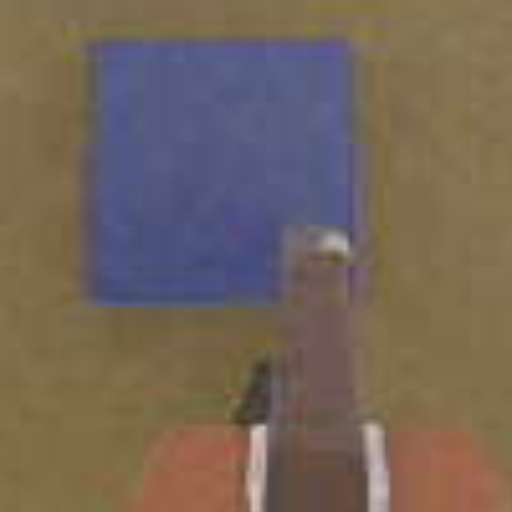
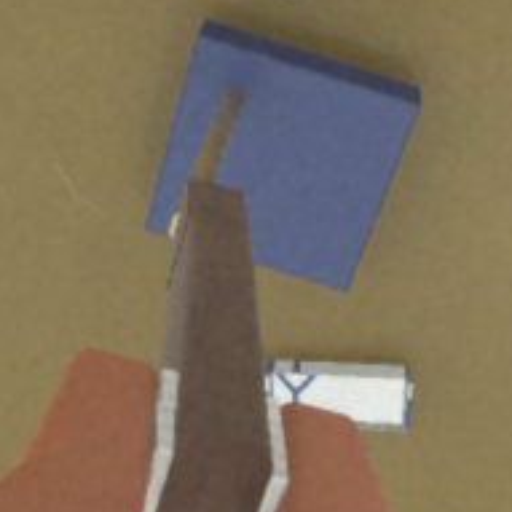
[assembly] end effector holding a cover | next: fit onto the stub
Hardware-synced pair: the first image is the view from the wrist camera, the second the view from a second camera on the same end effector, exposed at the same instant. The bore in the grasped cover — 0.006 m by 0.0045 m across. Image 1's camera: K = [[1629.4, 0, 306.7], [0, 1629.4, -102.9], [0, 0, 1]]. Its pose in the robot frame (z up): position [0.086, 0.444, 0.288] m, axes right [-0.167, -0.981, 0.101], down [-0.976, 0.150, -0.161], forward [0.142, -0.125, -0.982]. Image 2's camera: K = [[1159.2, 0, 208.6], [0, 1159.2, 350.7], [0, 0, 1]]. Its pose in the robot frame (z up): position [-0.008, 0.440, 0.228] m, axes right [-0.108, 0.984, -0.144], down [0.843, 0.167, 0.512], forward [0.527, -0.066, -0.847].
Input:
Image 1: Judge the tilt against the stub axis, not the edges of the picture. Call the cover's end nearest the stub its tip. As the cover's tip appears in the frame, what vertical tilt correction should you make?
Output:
Tip tilted down
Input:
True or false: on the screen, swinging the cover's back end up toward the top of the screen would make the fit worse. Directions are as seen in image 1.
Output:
False
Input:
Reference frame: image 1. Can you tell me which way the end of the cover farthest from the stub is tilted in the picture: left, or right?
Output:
Left
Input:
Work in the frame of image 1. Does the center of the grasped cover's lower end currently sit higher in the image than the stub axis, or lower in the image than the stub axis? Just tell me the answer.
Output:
Lower
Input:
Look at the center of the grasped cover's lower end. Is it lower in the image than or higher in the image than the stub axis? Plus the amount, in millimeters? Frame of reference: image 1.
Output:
4.3 mm lower
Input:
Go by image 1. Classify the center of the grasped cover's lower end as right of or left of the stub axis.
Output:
Left
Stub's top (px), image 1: (334, 254)
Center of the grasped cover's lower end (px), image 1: (313, 289)
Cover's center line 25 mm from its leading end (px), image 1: (314, 341)
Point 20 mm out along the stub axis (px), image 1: (353, 263)
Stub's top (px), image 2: (184, 227)
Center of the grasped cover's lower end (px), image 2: (208, 216)
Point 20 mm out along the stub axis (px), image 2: (160, 289)
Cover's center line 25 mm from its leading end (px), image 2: (208, 273)
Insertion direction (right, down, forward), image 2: [0.14, -0.51, 0.85]
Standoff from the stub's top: 2.5 mm
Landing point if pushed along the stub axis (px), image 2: (211, 209)
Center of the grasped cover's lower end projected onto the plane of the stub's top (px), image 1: (311, 287)
